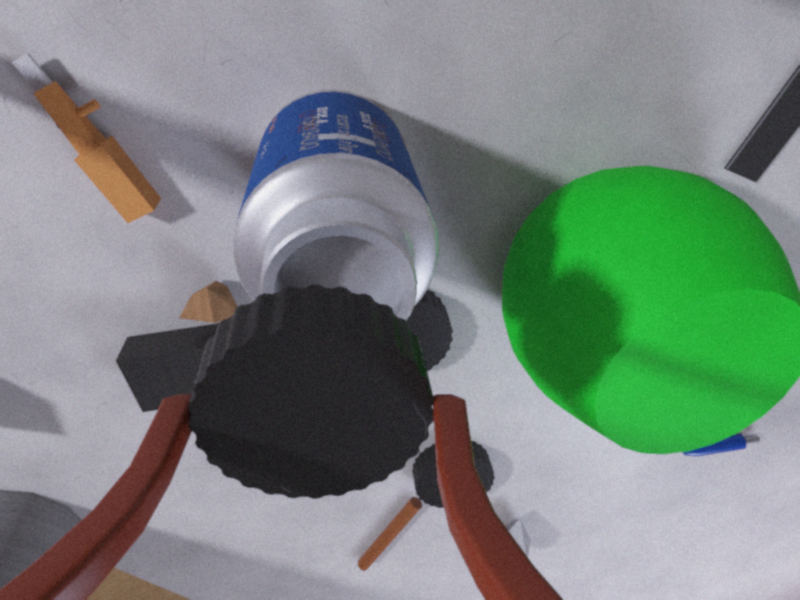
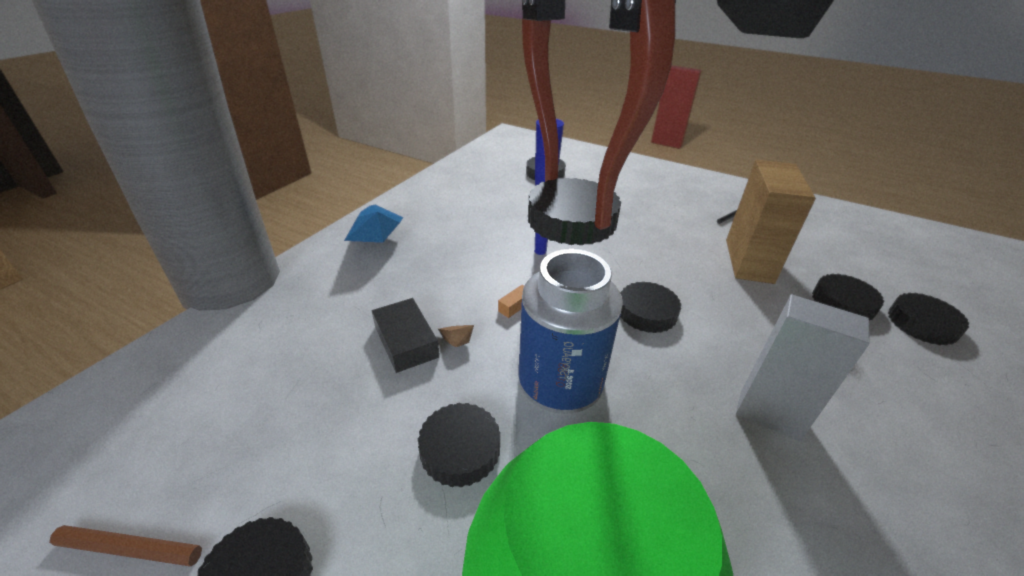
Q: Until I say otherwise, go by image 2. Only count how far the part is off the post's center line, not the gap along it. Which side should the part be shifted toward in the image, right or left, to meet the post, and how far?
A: Right, 5 mm
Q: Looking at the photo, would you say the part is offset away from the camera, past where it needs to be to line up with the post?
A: Yes
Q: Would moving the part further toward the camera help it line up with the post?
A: Yes
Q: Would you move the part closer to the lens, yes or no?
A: Yes
